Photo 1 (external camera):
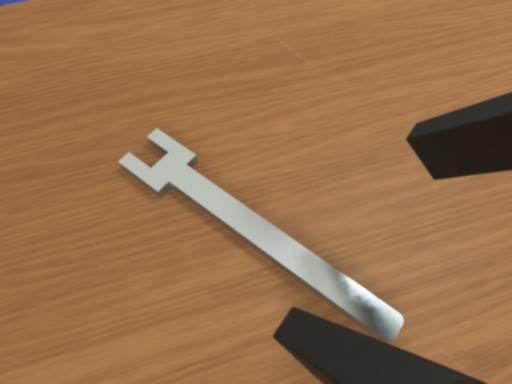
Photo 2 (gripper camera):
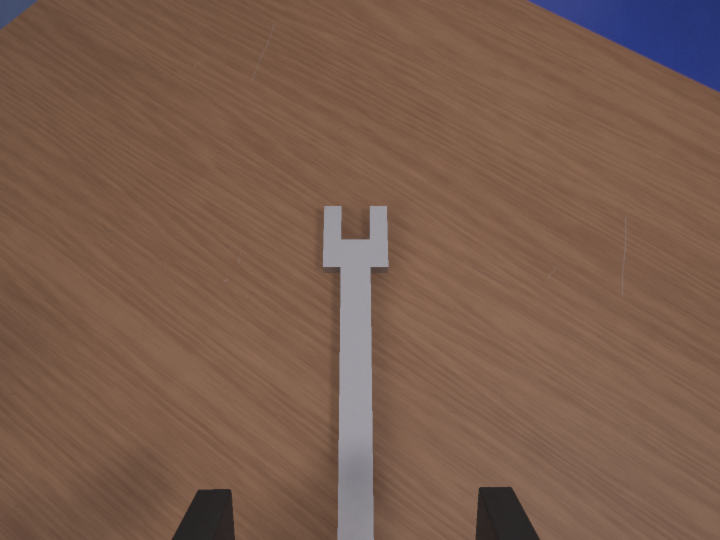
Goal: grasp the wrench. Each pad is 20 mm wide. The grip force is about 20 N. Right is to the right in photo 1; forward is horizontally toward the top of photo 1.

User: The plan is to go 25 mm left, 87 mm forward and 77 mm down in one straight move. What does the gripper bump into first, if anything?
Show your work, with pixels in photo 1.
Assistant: Path of the gripper's tip: [374, 233] to [274, 150]
Height above the table: 74 mm to -3 mm
After 94 mm, a finger hits the wrench at [251, 228].
Answer: The wrench
